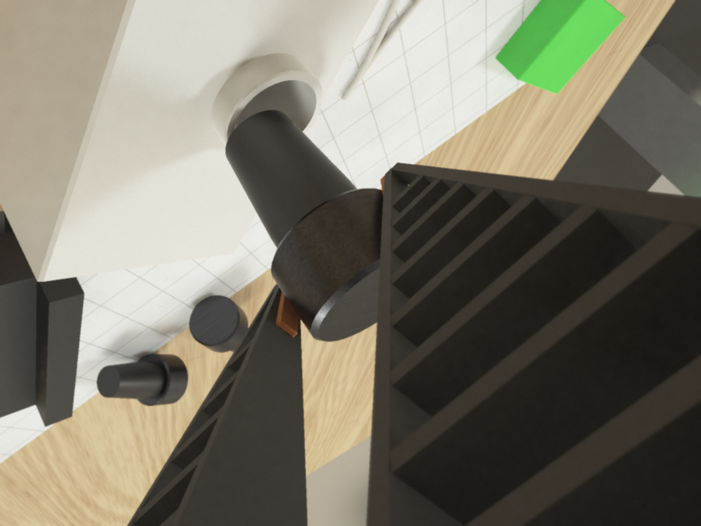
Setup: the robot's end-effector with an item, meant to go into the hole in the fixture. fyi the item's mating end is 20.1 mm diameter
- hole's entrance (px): x=276, y=119
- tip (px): x=258, y=139
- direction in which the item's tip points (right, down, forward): [-0.55, -0.74, 0.39]
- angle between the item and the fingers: 48°
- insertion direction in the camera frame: [-0.55, -0.74, 0.39]
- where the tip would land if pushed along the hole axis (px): x=253, y=132
